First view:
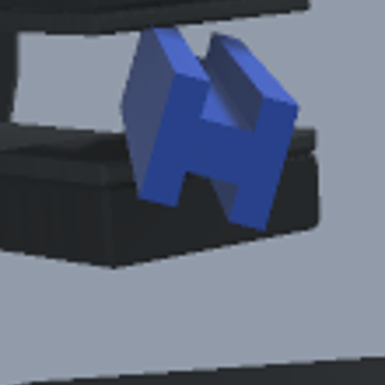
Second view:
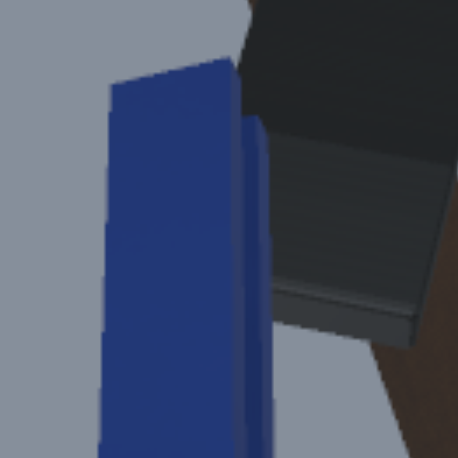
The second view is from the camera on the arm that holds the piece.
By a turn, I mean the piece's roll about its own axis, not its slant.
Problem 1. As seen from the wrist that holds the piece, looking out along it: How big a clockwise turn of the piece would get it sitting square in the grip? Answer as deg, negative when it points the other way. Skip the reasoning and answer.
19
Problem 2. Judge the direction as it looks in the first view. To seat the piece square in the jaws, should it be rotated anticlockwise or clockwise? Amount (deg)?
Anticlockwise, 19°
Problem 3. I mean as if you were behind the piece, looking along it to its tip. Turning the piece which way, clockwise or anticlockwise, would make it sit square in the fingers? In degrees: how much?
Clockwise, 19°
